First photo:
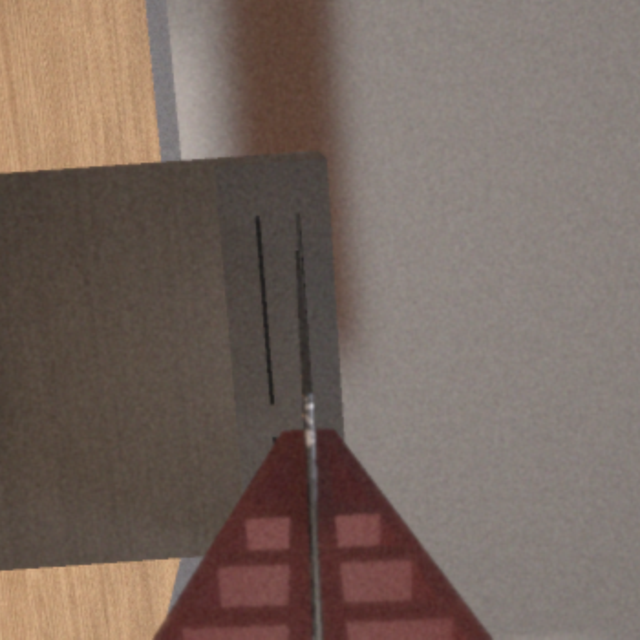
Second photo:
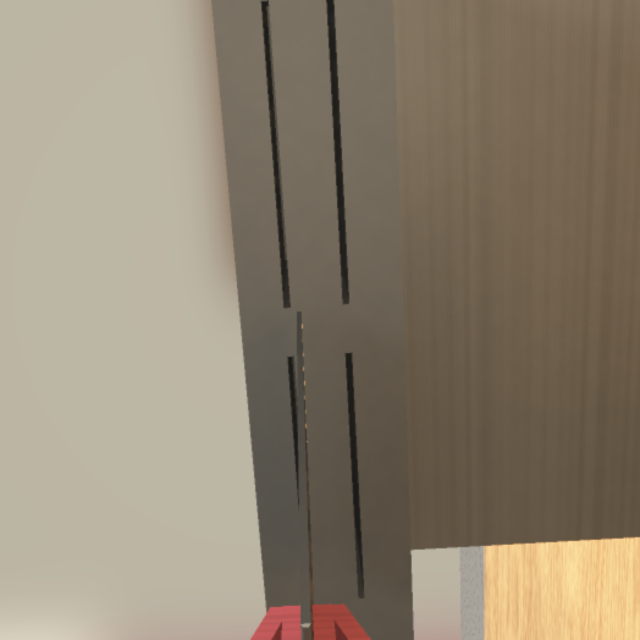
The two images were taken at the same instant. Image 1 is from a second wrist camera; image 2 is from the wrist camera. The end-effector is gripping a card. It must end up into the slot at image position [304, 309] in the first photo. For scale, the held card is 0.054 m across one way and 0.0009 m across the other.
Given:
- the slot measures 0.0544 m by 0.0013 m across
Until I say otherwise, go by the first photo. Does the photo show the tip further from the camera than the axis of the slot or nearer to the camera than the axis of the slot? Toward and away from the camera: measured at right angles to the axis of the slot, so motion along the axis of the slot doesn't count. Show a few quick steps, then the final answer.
The first photo: tip at x=301, y=345, slot at x=304, y=309
The second photo: tip at x=304, y=443, slot at x=300, y=484
Let g be the gap along the axis, d the offset away from the first photo's camera, and s the offset to the right in the first photo
s ≈ -1.6 mm
In the first photo it looks 9.6 mm out along the axis: 0.31 g + 0.95 d + 0.01 s = 9.6
In the second photo it looks -7.7 mm out along the axis: 0.5 g - 0.87 d + 0.05 s = -7.7
Solving: g = 1.5 mm, d = 9.6 mm
Answer: further

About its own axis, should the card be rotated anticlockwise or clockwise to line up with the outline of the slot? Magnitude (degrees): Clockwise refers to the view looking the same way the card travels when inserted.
1° anticlockwise
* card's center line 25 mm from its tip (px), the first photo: x=303, y=385
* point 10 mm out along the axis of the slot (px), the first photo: x=305, y=321
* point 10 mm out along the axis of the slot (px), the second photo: x=300, y=511
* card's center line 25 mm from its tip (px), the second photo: x=306, y=514
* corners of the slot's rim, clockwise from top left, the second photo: x=287, y=361, x=294, y=361, x=311, y=596, x=305, y=597
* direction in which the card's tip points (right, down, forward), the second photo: [0.01, -0.28, 0.96]
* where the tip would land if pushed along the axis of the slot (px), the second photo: x=304, y=439
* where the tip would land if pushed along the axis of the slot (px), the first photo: x=301, y=343
